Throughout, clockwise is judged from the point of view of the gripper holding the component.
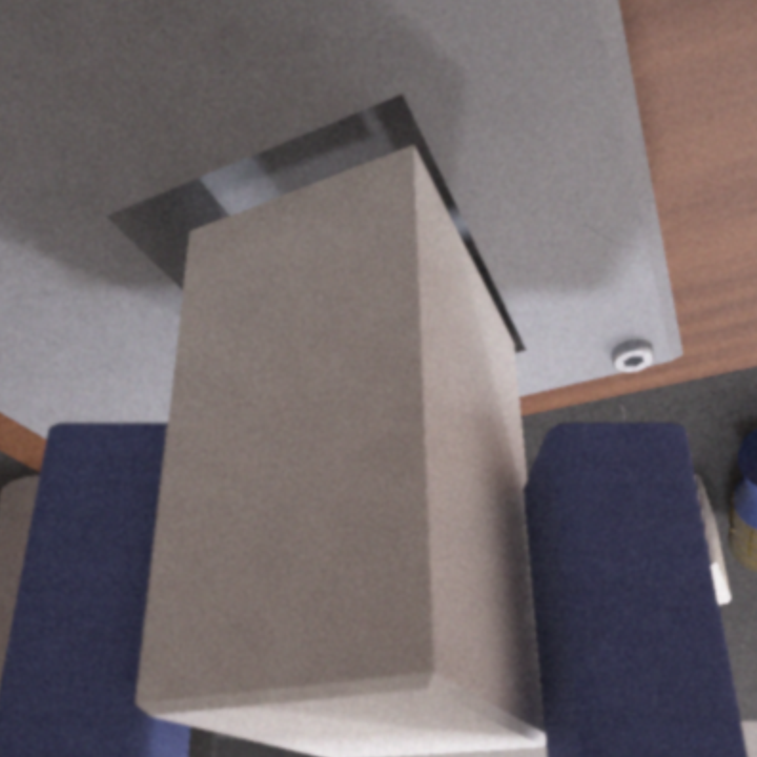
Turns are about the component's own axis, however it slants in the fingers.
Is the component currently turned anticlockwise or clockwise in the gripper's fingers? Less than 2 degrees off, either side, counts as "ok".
anticlockwise
